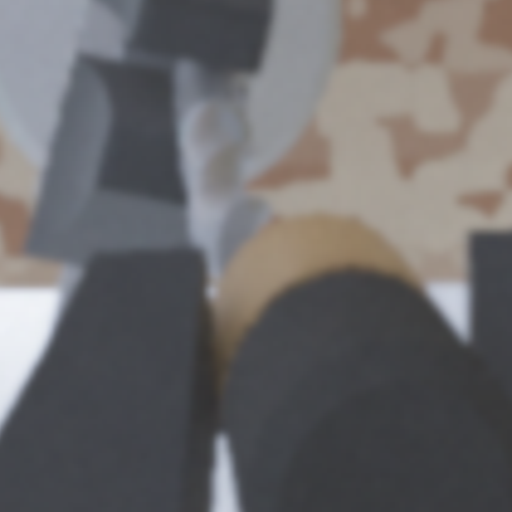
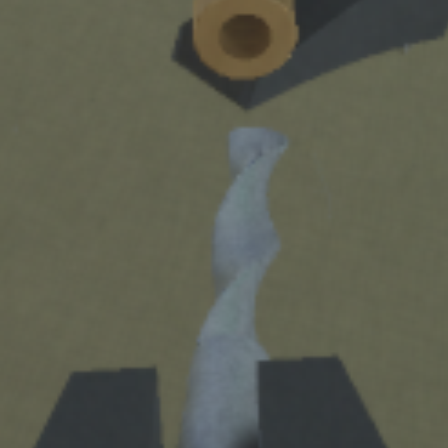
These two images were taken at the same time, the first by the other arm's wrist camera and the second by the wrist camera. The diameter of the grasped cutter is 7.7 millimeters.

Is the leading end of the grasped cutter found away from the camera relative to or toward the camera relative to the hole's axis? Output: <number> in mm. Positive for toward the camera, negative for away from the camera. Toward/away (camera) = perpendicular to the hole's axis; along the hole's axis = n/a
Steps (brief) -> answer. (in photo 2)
Photo 2: leading end at (258, 138), hole at (245, 37)
Photo 1: leading end at (236, 245), hole at (315, 325)
Let g be the gap along the axis, d the offset away from photo 2's camera, and s the offset to the right in photo 2
s ≈ 1.1 mm
In photo 2 it looks 12.7 mm out along the axis: 0.53 g + 0.85 d = 12.7
In photo 1 it looks 8.9 mm out along the axis: 0.26 g - 0.61 d - 0.75 s = 8.9
Solving: g = 29.4 mm, d = -3.4 mm
=> 3.4

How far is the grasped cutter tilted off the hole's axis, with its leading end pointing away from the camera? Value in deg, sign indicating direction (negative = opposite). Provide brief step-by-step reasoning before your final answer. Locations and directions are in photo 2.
Leading end at (258, 138)
30 mm back along its center line: (237, 311)
If it were straight, that would be at (270, 317)
The difference has a component of 6.4 px toward the camera
At about 7.44 px/mm, that's 6.4 / 7.44 = 0.9 mm
Its rear end leans asin(0.9 / 30) = 2° that way, so its leading end points away from the camera
=> 2

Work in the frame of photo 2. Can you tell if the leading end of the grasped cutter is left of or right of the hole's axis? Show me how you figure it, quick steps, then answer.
Leading end at (258, 138), hole at (245, 37)
Gap along the axis ≈ 29.5 mm
Pushed straight in, it lands at (251, 15)
Its miss has a component of 7.2 px right
Scale that way ≈ 6.79 px/mm
Offset = 7.2 / 6.79 = 1.1 mm
=> Right
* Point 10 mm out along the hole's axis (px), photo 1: (301, 292)
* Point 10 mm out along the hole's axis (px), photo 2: (247, 75)
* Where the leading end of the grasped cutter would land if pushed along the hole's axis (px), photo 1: (262, 330)
